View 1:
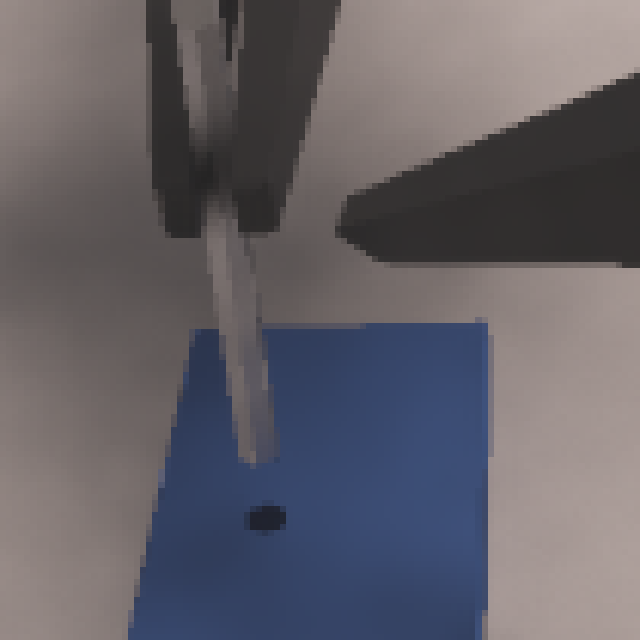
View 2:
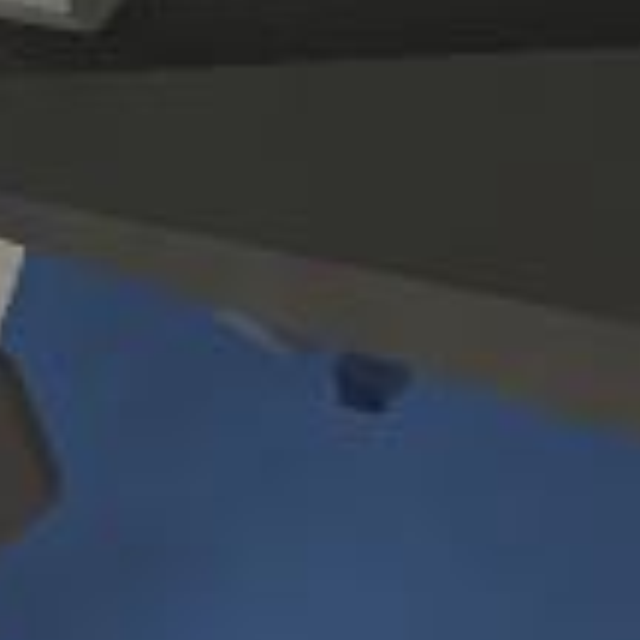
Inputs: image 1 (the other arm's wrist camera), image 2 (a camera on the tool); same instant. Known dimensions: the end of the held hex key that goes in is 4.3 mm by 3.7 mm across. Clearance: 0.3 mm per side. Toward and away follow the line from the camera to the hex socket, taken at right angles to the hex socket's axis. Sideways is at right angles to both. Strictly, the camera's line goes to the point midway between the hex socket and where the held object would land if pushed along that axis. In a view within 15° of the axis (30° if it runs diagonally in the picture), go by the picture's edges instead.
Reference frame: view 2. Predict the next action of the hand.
It's lined up and straight, so slide it straight in.
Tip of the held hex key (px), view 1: [259, 454]
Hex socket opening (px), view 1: [266, 518]
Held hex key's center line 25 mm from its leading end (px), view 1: [229, 245]
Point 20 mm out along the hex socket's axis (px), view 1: [244, 363]
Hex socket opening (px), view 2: [372, 371]
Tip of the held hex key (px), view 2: [301, 322]
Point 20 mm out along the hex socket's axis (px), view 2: [190, 242]
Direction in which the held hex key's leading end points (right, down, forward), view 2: [0.51, 0.43, 0.75]
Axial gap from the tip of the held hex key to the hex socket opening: 8.4 mm
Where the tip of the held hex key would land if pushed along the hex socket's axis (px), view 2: [375, 374]
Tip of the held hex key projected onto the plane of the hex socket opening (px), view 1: [267, 517]
